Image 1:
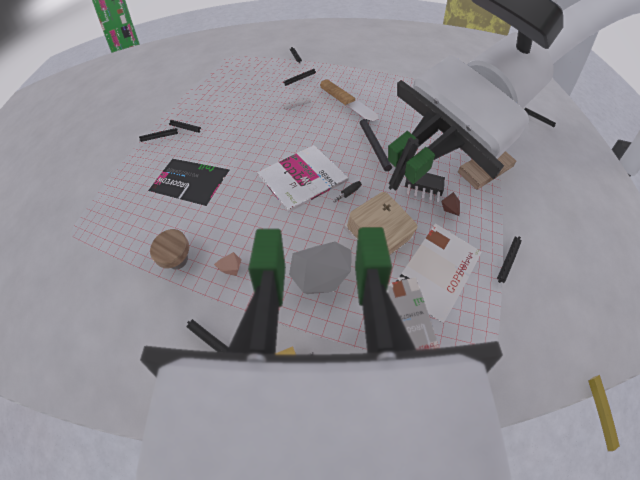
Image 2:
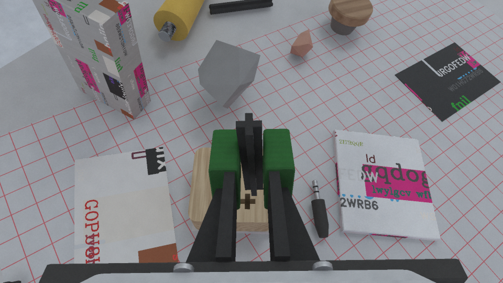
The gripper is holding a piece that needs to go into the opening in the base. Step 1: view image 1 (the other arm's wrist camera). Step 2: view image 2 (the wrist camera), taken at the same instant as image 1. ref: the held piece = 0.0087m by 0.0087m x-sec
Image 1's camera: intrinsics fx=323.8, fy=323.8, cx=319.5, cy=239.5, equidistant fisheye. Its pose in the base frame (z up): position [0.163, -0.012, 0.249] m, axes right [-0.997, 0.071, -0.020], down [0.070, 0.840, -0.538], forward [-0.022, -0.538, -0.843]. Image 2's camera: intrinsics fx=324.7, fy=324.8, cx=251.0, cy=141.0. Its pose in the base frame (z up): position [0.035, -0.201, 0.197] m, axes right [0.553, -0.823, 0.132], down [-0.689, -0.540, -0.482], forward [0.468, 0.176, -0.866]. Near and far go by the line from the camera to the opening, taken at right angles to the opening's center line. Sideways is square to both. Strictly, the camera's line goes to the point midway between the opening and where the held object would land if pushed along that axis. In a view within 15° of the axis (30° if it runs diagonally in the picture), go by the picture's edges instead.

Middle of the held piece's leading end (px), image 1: [392, 186]
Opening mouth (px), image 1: [386, 207]
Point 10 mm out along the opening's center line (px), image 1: [389, 201]
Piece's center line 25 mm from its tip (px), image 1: [401, 168]
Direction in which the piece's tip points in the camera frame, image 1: [-0.08, 0.42, 0.91]
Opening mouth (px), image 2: [247, 201]
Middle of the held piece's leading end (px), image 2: [254, 187]
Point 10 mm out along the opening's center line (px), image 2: [247, 195]
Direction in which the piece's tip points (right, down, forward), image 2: [0.04, 0.49, 0.87]
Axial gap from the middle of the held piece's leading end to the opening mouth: 26.4 mm
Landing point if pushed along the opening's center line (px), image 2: [253, 204]
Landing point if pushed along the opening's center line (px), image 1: [385, 203]
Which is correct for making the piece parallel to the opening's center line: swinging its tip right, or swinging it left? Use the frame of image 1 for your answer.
Right
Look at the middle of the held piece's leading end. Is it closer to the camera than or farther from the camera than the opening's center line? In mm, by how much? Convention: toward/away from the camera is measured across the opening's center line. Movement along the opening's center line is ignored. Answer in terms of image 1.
3.3 mm farther
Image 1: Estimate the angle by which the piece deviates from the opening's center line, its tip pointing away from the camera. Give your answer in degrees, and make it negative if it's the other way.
+1
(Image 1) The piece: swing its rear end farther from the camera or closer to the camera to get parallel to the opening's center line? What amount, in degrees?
1 degree farther
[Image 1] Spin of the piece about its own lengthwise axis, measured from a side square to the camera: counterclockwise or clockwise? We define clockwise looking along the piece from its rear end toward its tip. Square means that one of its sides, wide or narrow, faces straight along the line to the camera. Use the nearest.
Clockwise
